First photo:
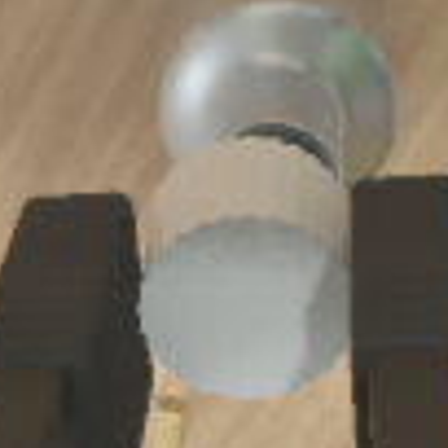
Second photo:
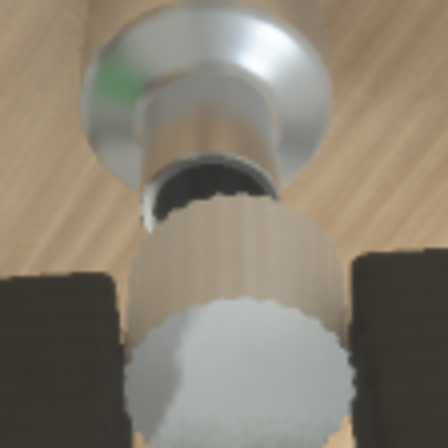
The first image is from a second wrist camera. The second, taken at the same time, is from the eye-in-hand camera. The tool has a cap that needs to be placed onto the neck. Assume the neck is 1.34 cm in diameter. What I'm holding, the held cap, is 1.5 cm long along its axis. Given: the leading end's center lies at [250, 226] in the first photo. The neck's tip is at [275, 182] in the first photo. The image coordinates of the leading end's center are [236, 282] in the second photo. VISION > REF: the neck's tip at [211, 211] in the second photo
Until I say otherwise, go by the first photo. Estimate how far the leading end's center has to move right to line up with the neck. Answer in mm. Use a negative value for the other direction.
2.1
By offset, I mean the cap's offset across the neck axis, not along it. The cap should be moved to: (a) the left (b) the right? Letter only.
b
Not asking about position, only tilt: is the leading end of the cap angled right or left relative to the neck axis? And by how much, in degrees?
left, 1°
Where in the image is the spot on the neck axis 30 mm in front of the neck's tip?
[266, 336]
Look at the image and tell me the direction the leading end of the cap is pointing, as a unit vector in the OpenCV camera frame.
[-0.02, -0.47, 0.88]
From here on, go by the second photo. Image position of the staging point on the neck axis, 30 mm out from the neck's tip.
[218, 438]
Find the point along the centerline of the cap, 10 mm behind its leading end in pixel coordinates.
[238, 353]
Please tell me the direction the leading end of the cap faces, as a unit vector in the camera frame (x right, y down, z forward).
[-0.08, -0.54, 0.84]
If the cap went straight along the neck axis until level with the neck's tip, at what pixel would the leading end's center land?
[233, 213]
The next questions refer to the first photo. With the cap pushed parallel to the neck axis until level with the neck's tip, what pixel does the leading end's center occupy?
[254, 179]
